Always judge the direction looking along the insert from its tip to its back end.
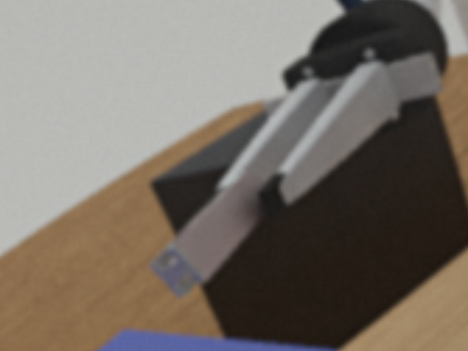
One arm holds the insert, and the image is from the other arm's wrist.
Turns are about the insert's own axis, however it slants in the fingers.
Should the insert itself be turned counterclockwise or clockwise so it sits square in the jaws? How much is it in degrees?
clockwise, 21.5°
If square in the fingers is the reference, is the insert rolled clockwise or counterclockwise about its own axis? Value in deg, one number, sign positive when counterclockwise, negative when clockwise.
21.5
